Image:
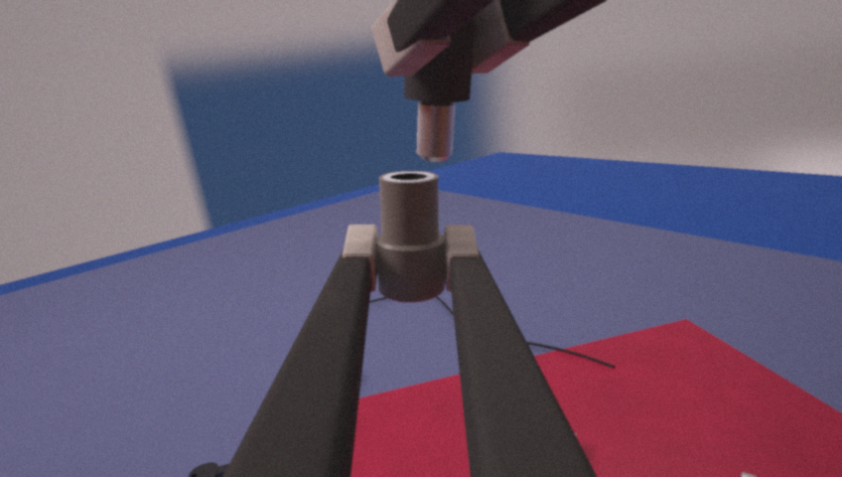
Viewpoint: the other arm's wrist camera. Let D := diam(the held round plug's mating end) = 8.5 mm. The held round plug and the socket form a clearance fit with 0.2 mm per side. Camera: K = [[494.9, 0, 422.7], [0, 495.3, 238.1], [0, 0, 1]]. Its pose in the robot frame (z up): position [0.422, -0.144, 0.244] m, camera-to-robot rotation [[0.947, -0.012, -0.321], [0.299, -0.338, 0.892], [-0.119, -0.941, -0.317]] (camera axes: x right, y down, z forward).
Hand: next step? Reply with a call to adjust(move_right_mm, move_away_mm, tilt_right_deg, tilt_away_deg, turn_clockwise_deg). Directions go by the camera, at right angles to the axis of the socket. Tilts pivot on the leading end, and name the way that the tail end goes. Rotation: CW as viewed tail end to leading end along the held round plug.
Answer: adjust(-6.1, -1.4, -3, 5, 0)
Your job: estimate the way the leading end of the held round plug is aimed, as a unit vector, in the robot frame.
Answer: [-0.17, 0.03, -0.99]
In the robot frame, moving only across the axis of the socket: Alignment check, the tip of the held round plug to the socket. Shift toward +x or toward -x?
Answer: -x
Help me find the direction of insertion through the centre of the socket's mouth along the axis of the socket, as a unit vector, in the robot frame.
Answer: [-0.10, -0.03, -0.99]
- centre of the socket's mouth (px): (408, 176)
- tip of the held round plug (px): (434, 158)
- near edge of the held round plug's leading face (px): (434, 161)
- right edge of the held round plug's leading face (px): (446, 158)
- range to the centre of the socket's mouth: 11.9 cm
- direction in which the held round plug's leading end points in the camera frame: [-0.03, 0.92, 0.39]
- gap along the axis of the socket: 4.0 mm
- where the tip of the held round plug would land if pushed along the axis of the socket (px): (434, 175)
